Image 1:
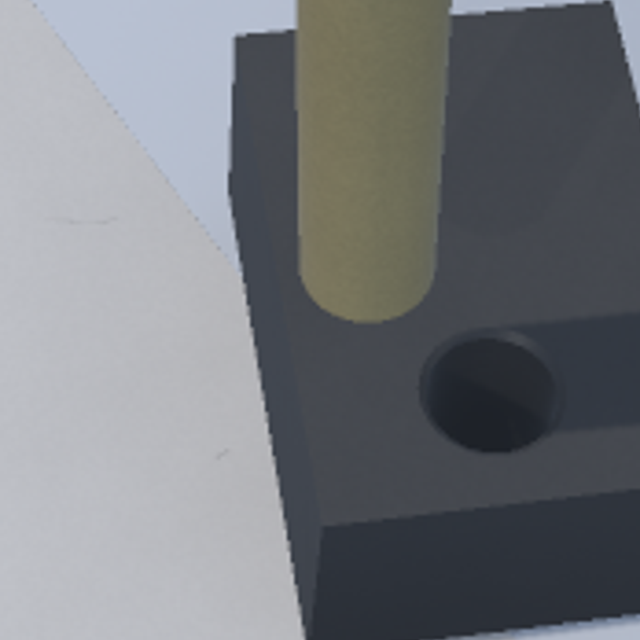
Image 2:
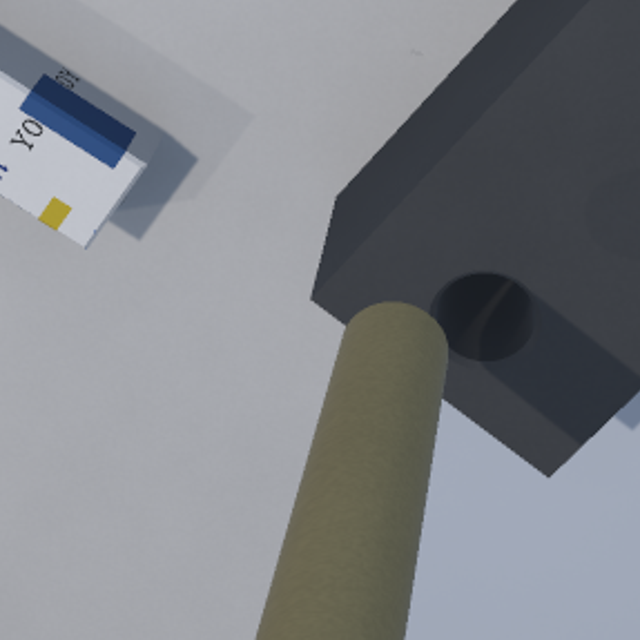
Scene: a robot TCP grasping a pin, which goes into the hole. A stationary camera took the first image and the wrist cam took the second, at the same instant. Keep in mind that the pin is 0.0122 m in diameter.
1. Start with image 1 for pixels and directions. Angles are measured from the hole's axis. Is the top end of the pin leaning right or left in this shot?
Left.
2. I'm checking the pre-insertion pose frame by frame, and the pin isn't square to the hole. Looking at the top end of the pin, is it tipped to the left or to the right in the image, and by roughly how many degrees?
To the left, about 3°
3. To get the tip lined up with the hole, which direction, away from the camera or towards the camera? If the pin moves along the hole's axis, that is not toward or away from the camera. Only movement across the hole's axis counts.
away
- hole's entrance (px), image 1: (492, 391)
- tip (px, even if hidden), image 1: (367, 269)
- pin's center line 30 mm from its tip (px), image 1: (372, 69)
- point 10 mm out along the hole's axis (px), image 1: (503, 338)
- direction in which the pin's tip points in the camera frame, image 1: [-0.02, 0.51, 0.86]
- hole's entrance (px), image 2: (484, 321)
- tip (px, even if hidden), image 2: (395, 346)
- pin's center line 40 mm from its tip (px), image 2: (345, 571)
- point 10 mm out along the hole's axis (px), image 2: (483, 363)
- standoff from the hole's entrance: 22.6 mm
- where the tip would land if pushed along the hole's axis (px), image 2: (409, 250)
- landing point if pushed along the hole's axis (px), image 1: (351, 394)
